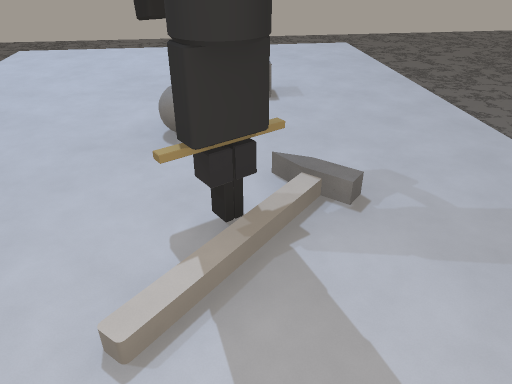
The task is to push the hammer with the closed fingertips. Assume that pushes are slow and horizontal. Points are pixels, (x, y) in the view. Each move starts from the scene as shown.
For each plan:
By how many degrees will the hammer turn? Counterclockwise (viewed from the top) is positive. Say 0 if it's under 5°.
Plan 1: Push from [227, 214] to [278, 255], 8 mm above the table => 28
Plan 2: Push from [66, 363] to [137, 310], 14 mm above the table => 0
